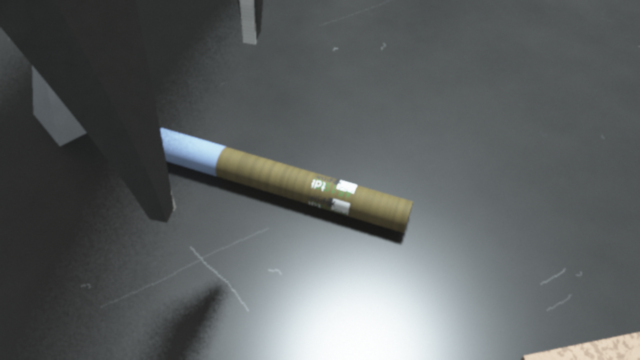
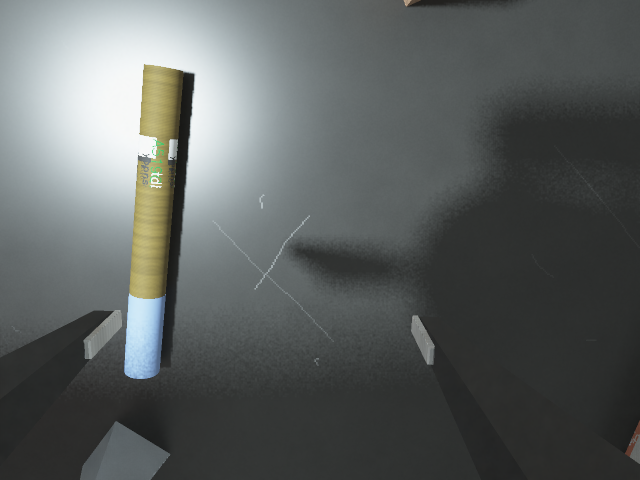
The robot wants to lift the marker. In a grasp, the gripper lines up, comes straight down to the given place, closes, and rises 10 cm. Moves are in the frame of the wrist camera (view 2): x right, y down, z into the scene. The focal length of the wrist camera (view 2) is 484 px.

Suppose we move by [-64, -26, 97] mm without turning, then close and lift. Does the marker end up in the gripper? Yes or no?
Yes

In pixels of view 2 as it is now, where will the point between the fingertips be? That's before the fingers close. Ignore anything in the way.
[149, 228]

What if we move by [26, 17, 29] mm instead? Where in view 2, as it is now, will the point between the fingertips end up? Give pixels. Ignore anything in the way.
[359, 359]

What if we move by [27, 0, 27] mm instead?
[363, 305]

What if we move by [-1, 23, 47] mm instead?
[278, 364]

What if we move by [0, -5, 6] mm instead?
[270, 299]
